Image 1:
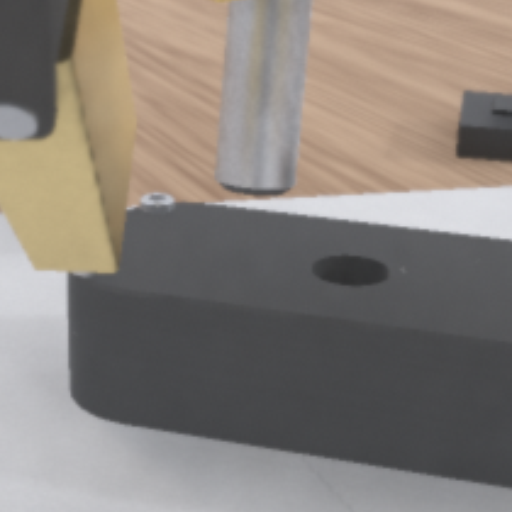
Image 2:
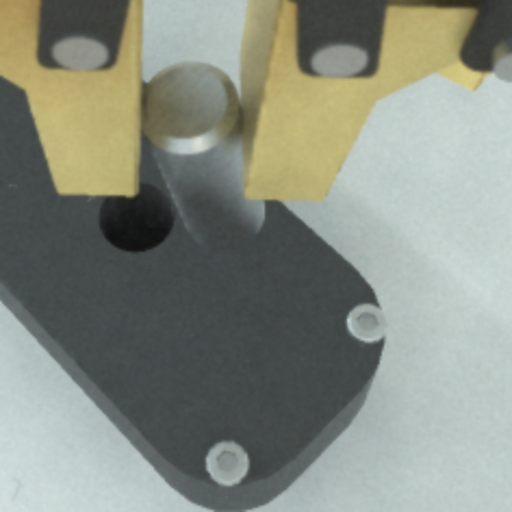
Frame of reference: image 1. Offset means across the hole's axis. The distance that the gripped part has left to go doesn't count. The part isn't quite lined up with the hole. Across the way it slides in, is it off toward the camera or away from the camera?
toward
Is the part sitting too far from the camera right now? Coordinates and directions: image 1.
No
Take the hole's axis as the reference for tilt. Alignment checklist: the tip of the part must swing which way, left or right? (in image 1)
right
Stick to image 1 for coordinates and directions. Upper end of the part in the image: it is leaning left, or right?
right
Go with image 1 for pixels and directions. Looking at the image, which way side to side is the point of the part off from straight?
Left
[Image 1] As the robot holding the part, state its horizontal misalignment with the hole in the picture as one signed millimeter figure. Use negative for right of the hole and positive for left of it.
+13.9 mm
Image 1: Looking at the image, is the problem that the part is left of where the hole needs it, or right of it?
It's left of it.
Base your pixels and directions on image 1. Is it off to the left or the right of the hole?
left
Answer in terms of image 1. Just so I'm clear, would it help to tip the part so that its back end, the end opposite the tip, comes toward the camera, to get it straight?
Yes
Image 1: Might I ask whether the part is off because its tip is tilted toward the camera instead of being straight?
Yes
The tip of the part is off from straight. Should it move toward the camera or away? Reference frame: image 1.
away
